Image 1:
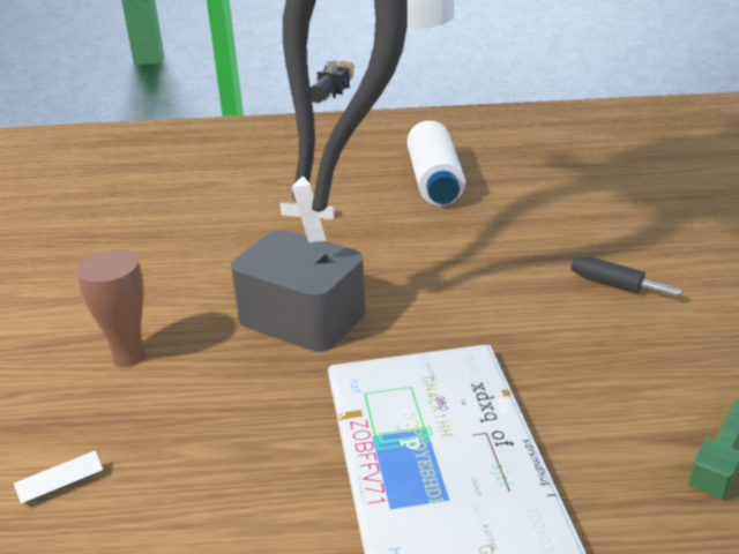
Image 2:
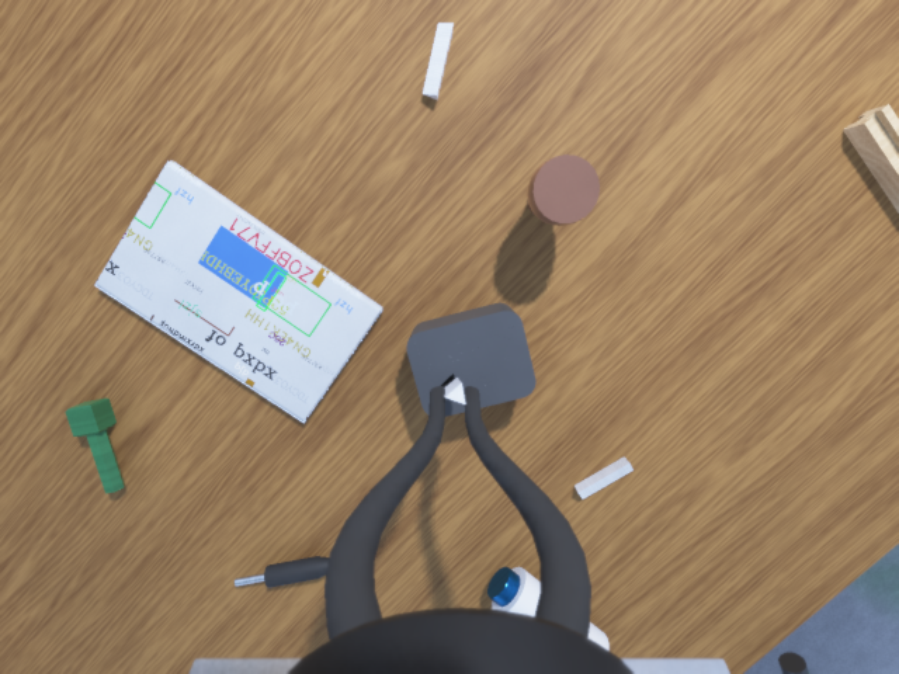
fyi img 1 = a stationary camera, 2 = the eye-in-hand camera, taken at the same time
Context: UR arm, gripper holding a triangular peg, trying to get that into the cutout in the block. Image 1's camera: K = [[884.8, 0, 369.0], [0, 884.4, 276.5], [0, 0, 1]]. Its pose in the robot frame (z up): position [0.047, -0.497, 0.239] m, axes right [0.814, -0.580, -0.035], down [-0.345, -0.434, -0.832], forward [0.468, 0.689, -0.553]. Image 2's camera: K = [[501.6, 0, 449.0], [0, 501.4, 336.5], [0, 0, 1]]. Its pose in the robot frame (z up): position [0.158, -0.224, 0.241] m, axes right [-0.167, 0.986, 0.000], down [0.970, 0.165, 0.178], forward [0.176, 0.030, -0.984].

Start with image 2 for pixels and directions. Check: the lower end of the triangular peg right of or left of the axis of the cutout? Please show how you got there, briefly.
Leading end at [453, 387], cutout at [450, 384]
Gap along the axis ≈ 11.6 mm
Pushed straight in, it lands at [453, 380]
Its miss has a component of 3.2 px right
Scale that way ≈ 2.31 px/mm
Offset = 3.2 / 2.31 = 1.4 mm
Answer: right
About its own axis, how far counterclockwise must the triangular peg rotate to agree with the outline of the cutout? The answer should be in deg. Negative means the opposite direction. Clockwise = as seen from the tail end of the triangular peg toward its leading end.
+4
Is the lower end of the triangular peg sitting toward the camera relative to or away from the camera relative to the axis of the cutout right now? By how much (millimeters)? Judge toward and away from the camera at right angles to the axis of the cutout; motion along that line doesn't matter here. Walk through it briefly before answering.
Image 2: leading end at [453, 387], cutout at [450, 384]
Image 1: leading end at [318, 238], cutout at [325, 260]
Let g be the gap along the axis, d the offset away from image 2's camera, and s the offset to the right in image 2
s ≈ 1.4 mm
In image 2 it looks 1.1 mm out along the axis: 0.27 g + 0.96 d - 0.01 s = 1.1
In image 1 it looks 9.6 mm out along the axis: 0.85 g + 0.35 d + 0.4 s = 9.6
Solving: g = 11.5 mm, d = -2.1 mm
Answer: toward, 2.1 mm
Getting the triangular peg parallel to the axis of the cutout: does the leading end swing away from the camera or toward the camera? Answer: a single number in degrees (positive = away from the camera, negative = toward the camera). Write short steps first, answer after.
Leading end at [453, 387]
20 mm back along its center line: [456, 392]
If it were straight, that would be at [453, 402]
The difference has a component of 9.8 px toward the camera
At about 2.6 px/mm, that's 9.8 / 2.6 = 3.8 mm
Its tail end leans asin(3.8 / 20) = 11° that way, so its leading end points away from the camera
Answer: -11
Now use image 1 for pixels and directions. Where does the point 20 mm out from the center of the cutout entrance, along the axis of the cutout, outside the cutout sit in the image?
[322, 220]
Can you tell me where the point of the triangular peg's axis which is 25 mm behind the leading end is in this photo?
[304, 191]
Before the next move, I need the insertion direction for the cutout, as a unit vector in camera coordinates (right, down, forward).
[0.04, 0.83, 0.55]
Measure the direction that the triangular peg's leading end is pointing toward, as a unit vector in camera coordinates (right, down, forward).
[0.20, 0.75, 0.63]
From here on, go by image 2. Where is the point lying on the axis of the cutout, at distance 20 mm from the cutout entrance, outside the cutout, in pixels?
[450, 398]
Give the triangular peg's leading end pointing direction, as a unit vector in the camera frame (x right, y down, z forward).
[-0.04, 0.01, 1.00]
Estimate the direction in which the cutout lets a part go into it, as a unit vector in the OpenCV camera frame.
[0.00, -0.18, 0.98]
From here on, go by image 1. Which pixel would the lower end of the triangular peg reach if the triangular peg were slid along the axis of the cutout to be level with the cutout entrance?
[319, 260]
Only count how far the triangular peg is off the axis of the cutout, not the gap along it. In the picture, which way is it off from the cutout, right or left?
left
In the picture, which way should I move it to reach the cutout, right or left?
right
